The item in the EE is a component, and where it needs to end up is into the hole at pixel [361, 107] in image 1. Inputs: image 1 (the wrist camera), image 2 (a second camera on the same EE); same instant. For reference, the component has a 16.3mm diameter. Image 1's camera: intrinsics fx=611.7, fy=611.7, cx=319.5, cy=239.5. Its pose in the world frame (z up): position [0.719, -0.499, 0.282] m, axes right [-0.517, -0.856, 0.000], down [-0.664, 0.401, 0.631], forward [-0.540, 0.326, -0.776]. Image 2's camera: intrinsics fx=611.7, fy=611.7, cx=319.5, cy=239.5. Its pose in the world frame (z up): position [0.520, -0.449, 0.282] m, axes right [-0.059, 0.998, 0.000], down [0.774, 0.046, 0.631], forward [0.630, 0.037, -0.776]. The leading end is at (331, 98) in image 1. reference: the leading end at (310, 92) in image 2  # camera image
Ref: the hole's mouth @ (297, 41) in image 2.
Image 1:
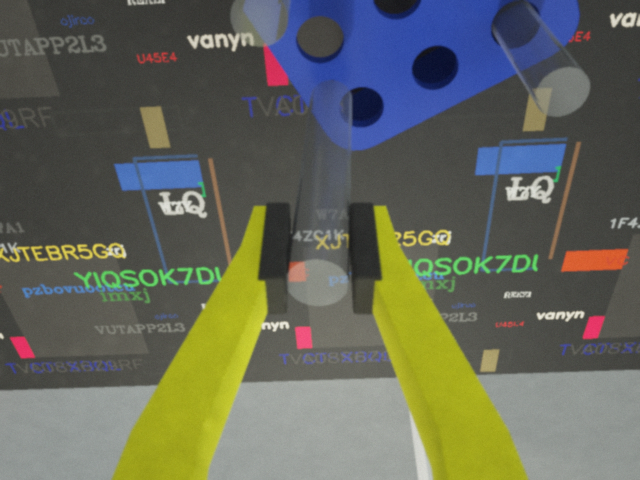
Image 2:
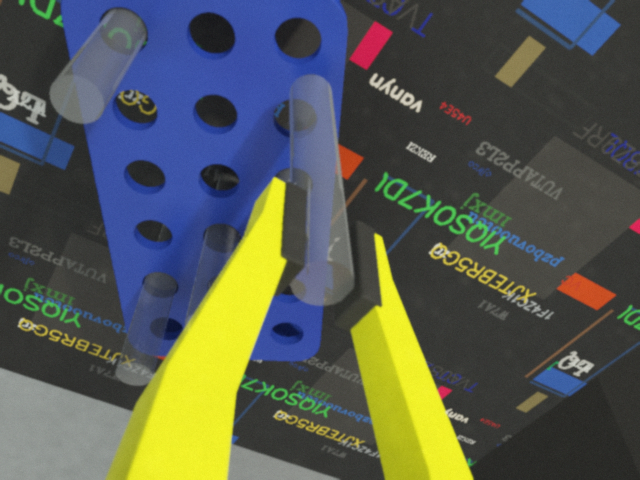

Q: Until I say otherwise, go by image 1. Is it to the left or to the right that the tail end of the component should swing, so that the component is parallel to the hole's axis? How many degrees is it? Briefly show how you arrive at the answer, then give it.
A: Leading end at (331, 98)
50 mm back along its center line: (325, 168)
If it were straight, that would be at (333, 168)
The difference has a component of 7.4 px to the left
At about 3.08 px/mm, that's 7.4 / 3.08 = 2.4 mm
Its tail end leans asin(2.4 / 50) = 3° that way, so its leading end points to the right
Answer: right, 3°
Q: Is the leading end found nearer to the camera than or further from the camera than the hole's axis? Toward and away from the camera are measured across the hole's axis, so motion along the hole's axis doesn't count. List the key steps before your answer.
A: Image 1: leading end at (331, 98), hole at (361, 107)
Image 2: leading end at (310, 92), hole at (297, 41)
Let g be the gap along the axis, d the offset away from image 1's camera, and s the offset to the right in image 1
s ≈ -11.9 mm
In image 1 it looks -5.0 mm out along the axis: 0.46 g + 0.89 d + 0.04 s = -5.0
In image 2 it looks 18.3 mm out along the axis: 0.36 g - 0.85 d - 0.37 s = 18.3
Solving: g = 12.0 mm, d = -11.3 mm
Answer: nearer
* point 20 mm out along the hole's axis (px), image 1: (364, 131)
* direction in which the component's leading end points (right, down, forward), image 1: [0.05, -0.63, 0.77]
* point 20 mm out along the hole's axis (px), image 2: (296, 62)
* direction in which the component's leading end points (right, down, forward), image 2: [-0.04, -0.65, 0.76]
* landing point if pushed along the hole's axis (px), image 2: (311, 79)
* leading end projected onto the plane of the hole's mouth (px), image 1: (330, 85)
